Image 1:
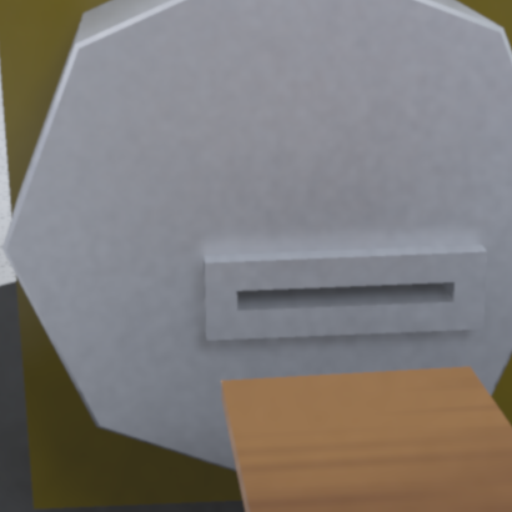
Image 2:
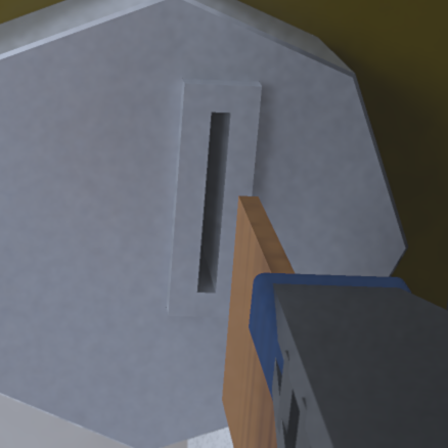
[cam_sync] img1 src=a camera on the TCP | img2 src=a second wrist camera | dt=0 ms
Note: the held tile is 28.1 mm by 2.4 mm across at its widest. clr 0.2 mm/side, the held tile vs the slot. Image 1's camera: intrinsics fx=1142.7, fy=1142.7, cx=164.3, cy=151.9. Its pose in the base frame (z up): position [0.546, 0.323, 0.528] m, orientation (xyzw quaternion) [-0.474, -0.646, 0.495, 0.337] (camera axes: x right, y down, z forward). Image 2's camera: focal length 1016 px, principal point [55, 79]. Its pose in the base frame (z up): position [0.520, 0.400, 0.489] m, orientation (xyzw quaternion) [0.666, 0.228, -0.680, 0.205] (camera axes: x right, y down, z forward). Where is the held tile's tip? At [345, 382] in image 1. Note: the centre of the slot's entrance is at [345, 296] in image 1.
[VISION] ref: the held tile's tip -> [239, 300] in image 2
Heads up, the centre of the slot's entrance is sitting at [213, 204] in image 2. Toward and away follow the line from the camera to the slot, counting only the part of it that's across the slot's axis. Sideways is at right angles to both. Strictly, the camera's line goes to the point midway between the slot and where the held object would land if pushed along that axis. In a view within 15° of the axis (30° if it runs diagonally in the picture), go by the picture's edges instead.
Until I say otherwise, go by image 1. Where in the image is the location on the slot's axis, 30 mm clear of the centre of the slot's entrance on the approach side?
[395, 410]

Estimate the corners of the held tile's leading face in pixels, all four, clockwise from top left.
[221, 379], [469, 365], [468, 385], [221, 399]

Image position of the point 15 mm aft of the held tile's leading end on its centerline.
[376, 452]

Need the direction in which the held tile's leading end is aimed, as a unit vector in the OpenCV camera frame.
[-0.05, -0.27, 0.96]

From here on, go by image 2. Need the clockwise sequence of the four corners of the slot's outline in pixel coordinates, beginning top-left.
[211, 112], [230, 112], [215, 293], [197, 292]

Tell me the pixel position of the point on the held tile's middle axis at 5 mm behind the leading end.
[245, 318]

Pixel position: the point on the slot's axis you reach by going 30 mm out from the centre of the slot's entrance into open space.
[247, 302]

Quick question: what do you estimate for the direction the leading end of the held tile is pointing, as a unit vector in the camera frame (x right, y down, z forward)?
[0.03, -0.23, 0.97]

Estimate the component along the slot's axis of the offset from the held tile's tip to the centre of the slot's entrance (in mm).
22.1

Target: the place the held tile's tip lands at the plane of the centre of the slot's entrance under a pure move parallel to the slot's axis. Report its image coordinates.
[215, 229]

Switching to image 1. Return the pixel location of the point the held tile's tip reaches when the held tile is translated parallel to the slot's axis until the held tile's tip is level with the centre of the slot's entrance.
[316, 302]

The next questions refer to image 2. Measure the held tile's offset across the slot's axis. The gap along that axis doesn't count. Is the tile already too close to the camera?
No

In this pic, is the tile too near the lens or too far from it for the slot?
Too far
